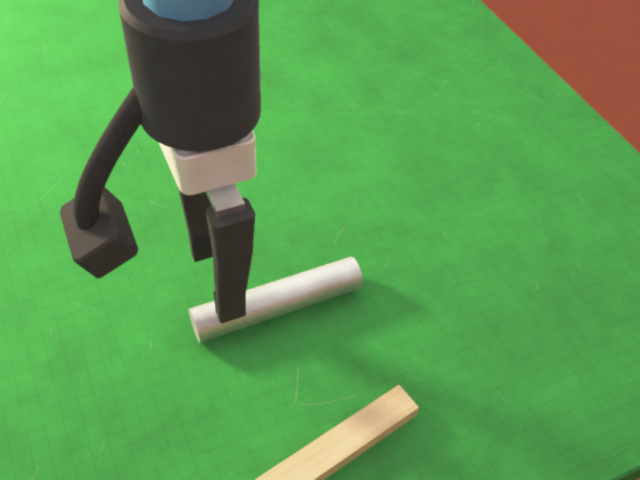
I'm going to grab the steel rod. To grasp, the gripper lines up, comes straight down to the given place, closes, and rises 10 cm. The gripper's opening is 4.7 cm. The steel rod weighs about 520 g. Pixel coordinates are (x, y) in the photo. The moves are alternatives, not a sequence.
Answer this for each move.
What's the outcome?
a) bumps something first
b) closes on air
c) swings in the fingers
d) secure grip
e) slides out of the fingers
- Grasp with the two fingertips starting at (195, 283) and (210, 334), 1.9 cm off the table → e
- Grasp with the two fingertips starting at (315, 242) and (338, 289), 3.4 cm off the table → b
